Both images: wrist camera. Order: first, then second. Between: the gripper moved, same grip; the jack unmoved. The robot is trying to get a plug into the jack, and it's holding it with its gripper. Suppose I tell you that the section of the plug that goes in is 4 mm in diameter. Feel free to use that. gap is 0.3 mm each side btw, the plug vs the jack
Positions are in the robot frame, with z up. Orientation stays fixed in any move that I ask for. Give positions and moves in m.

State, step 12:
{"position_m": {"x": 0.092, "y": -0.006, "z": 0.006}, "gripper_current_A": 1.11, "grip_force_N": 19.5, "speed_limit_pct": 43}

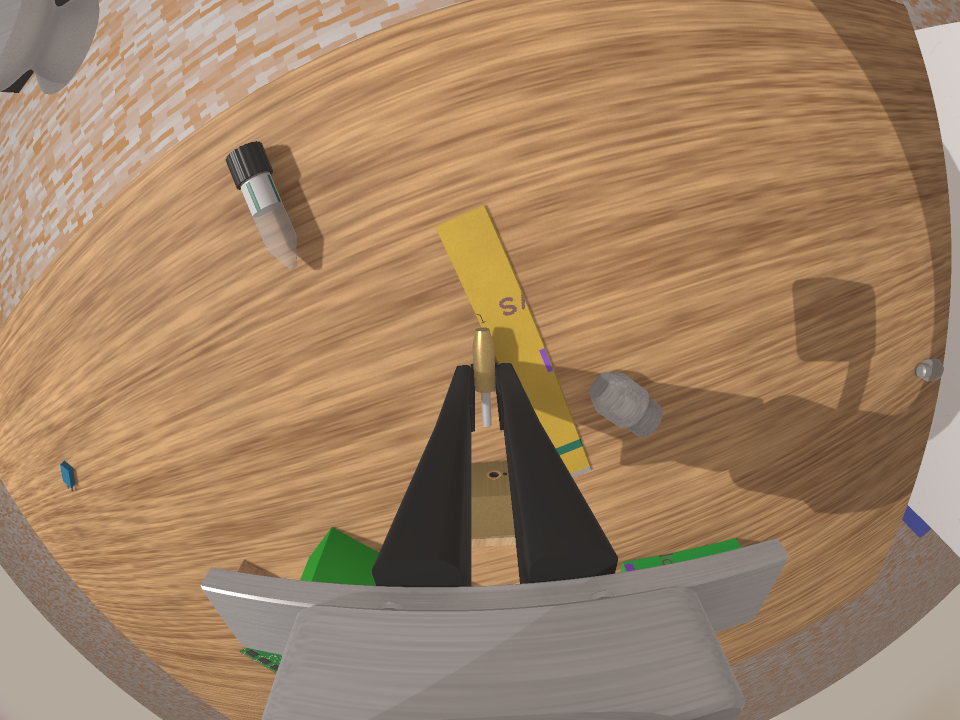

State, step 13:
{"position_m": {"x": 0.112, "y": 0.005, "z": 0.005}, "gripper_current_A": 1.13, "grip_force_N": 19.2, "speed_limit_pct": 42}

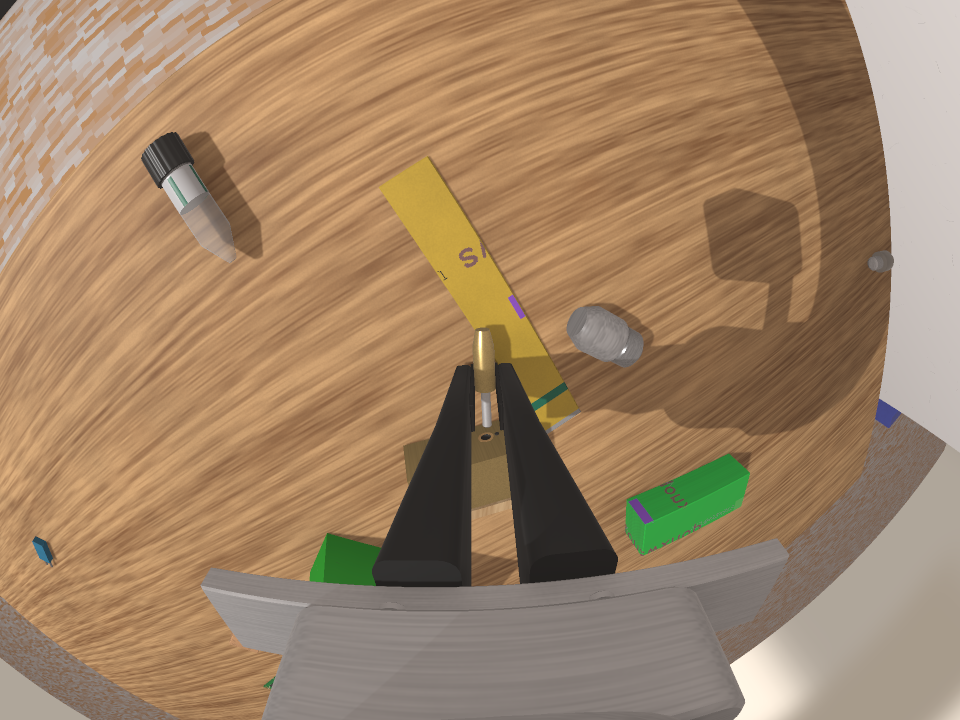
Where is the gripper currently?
{"x": 0.112, "y": 0.005, "z": 0.005}
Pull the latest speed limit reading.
42%
